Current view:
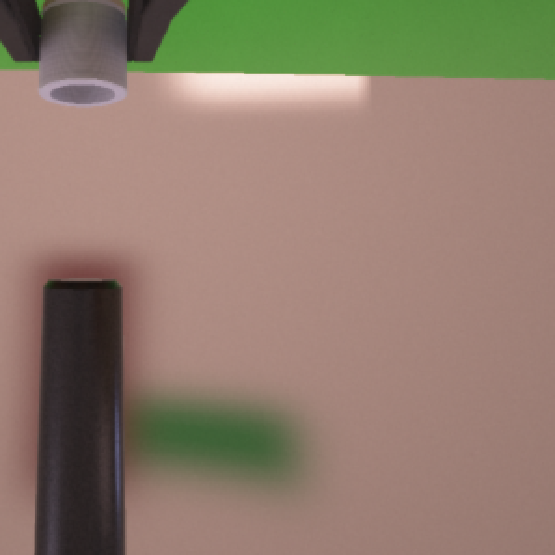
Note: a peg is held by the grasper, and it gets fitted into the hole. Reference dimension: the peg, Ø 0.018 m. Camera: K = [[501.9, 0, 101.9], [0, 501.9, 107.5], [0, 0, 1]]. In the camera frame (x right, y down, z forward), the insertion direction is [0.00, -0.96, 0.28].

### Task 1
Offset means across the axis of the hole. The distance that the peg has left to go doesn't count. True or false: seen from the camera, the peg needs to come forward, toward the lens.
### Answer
False
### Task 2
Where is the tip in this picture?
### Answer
[82, 279]
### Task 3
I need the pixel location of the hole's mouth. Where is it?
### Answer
[83, 94]
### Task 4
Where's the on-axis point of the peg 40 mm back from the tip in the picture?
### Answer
[80, 487]
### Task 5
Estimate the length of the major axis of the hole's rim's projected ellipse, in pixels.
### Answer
65 px
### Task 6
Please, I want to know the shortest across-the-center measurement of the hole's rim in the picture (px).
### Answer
20 px
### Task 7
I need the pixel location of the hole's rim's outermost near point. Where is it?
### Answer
[83, 84]
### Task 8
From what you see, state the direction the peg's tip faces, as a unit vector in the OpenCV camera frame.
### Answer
[0.00, -0.96, 0.28]
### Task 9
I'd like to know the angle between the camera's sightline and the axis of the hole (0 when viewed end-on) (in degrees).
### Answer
72°
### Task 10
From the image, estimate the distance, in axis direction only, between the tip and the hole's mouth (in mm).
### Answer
49.1 mm
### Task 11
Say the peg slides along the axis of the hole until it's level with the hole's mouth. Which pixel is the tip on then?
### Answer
[84, 74]
